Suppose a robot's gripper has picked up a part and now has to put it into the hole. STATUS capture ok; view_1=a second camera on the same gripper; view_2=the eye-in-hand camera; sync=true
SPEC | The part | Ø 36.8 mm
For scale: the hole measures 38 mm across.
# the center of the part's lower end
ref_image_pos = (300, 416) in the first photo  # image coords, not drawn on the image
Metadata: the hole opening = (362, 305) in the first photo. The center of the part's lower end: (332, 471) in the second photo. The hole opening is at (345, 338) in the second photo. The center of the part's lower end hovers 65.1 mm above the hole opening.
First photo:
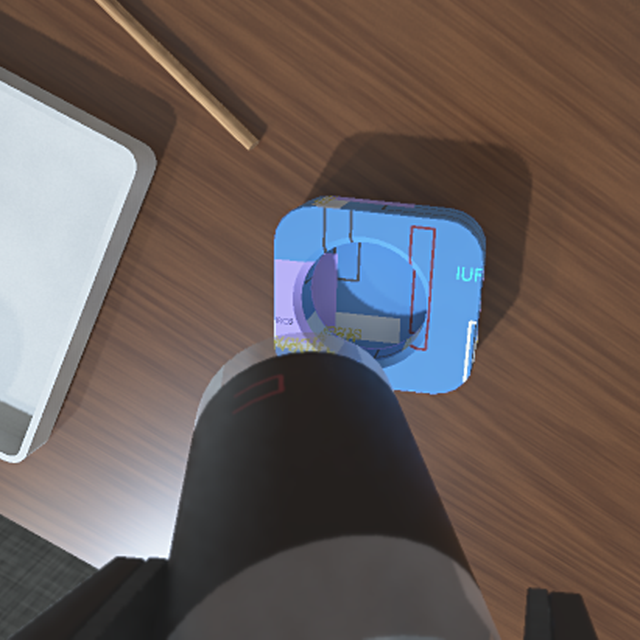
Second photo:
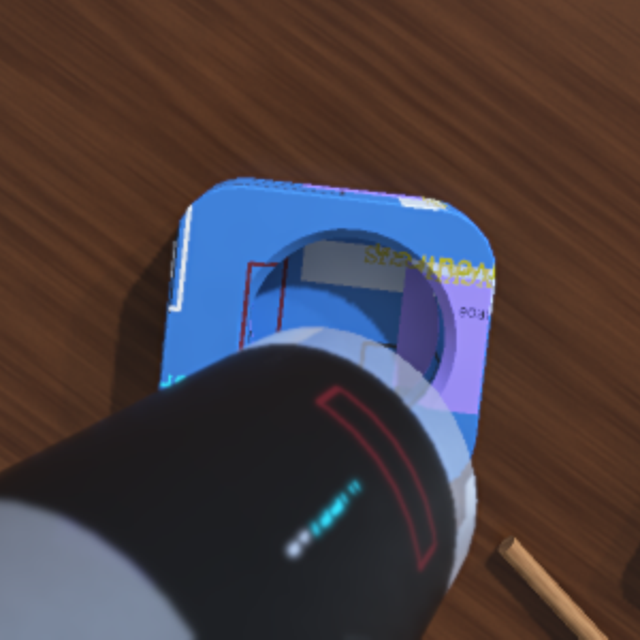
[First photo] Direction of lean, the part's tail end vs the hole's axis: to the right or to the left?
right
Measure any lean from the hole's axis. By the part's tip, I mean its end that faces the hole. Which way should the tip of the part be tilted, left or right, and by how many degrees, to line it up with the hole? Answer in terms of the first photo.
Right, 22 degrees
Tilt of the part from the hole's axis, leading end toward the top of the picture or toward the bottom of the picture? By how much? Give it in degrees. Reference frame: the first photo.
1° up
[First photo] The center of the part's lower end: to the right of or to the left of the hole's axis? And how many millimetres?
3 mm right
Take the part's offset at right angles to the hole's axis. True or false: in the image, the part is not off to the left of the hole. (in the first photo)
True
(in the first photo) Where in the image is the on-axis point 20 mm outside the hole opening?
(344, 330)
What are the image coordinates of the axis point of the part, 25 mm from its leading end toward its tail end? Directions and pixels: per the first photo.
(308, 492)
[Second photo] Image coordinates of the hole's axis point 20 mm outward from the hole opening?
(348, 367)
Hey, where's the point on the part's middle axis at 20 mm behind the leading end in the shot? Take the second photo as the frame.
(264, 536)
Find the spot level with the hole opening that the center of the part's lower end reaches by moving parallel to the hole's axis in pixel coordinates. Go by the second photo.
(330, 338)
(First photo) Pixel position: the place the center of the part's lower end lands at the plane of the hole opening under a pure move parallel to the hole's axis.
(372, 305)
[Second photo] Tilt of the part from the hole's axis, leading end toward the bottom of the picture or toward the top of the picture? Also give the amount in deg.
1° down
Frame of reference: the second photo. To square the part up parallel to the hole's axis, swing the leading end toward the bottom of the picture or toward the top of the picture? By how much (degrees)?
1° up
